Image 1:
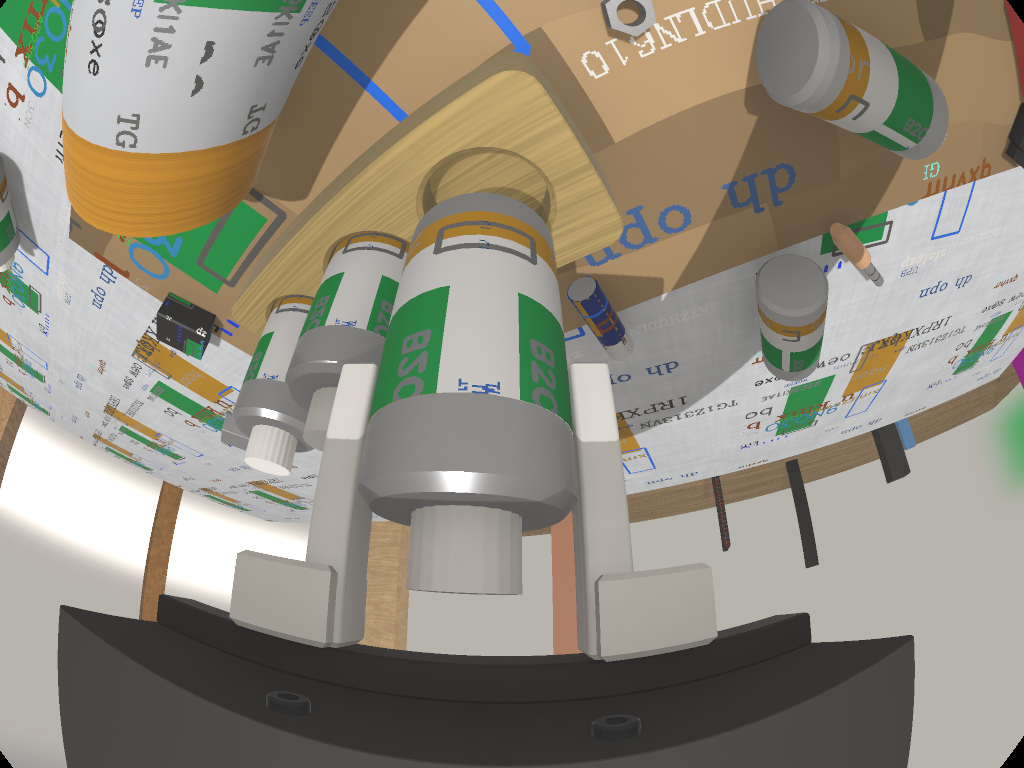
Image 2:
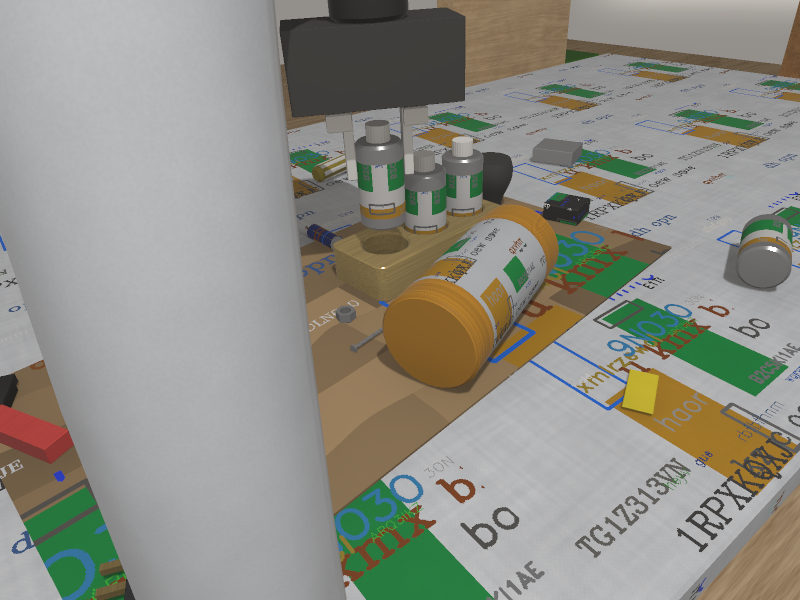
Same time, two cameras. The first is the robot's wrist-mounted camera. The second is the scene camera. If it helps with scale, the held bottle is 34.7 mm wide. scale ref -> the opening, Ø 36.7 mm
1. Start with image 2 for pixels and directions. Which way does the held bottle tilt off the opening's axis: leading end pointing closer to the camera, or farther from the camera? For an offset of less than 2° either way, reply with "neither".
neither
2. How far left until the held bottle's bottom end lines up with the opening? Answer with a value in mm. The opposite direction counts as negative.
0
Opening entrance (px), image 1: [485, 210]
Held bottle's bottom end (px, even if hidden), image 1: [482, 248]
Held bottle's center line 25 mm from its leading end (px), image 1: [477, 324]
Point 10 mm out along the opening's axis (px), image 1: [484, 230]
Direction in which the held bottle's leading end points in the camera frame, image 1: [0.01, -0.85, 0.53]
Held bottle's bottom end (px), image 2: [383, 221]
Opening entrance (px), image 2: [385, 242]
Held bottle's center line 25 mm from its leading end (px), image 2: [381, 191]
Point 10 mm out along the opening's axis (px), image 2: [384, 231]
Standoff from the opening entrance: 18 mm
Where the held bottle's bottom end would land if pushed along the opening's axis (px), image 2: [385, 242]
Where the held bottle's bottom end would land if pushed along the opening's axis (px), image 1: [485, 208]
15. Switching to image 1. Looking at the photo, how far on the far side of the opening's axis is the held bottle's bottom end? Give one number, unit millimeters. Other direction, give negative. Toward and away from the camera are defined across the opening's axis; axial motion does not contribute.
-1
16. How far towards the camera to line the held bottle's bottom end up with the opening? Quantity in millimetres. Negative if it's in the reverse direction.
-1
